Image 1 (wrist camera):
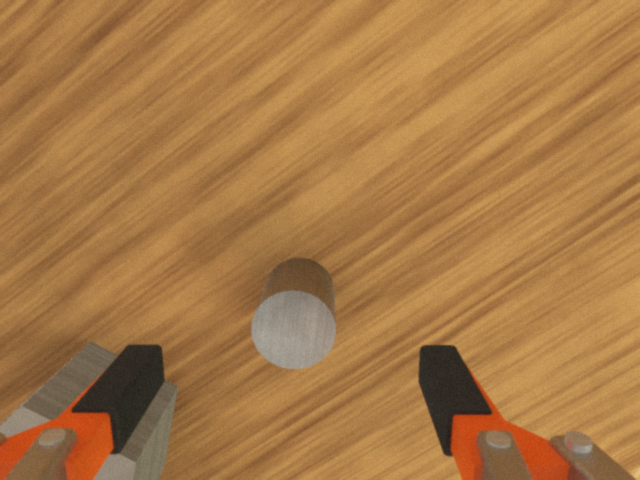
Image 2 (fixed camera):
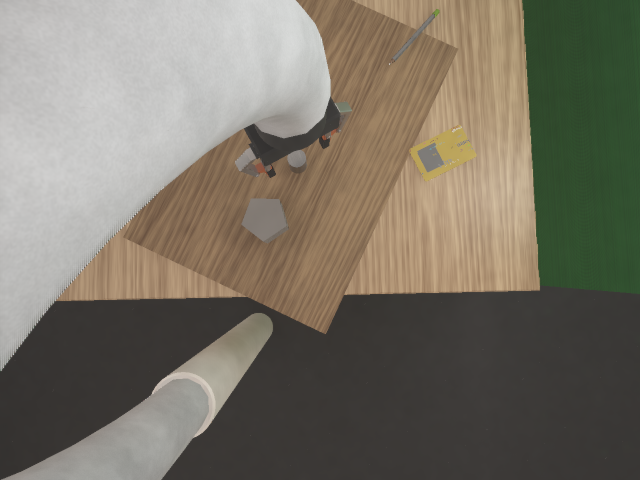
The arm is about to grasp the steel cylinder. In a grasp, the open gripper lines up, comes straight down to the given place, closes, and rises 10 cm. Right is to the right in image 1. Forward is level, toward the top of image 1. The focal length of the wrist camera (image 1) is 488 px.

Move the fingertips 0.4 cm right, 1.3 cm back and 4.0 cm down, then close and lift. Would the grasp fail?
Yes

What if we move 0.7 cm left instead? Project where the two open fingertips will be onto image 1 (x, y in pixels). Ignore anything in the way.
(140, 363) and (394, 364)

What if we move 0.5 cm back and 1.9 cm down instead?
(184, 348) and (406, 348)

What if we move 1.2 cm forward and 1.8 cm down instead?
(180, 301) and (409, 301)

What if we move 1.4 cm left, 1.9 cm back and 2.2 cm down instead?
(146, 383) and (360, 384)

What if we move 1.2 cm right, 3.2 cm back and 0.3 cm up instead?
(211, 470) and (458, 472)

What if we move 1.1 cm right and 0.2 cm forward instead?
(204, 357) and (460, 357)
